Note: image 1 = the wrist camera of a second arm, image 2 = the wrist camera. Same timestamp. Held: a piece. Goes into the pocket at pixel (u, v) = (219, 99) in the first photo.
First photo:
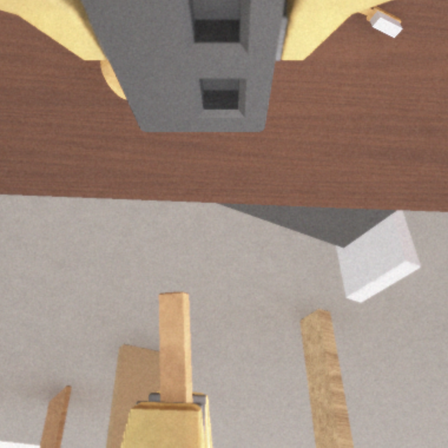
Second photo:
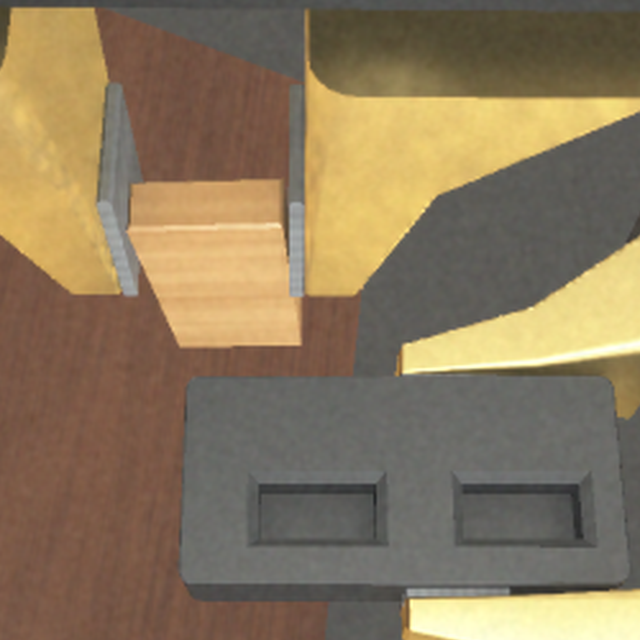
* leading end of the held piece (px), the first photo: (174,292)
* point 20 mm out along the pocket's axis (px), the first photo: (219,166)
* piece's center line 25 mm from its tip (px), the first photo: (177,396)
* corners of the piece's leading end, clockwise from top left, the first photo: (160,292), (181,291), (187,293), (168,294)
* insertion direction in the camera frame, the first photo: [0.00, -0.93, 0.37]
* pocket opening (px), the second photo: (317,508)
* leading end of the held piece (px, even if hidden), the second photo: (241,327)
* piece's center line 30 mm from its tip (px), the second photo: (212,230)
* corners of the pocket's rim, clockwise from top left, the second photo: (258,480), (376,480), (377,536), (257,536)
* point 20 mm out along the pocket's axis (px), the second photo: (317,475)
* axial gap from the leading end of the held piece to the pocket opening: 52.1 mm
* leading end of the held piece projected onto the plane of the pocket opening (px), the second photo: (259,448)
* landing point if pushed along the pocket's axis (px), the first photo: (182,115)
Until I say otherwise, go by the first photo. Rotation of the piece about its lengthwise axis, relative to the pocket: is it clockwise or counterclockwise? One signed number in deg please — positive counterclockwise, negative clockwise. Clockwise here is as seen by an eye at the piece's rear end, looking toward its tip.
0
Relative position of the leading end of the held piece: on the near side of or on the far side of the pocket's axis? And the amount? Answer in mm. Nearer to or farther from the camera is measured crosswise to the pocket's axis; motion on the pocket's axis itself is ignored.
far side, 11.8 mm
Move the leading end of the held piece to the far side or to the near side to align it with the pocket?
near side
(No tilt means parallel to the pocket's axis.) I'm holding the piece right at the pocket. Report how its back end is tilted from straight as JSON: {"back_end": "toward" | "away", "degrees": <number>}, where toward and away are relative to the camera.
{"back_end": "away", "degrees": 2}
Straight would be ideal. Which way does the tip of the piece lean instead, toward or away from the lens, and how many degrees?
Toward the lens, 2°
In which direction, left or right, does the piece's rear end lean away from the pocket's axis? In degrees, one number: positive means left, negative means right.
-4
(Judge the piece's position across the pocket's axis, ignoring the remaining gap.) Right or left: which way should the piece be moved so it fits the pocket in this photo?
right
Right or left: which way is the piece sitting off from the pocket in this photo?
left
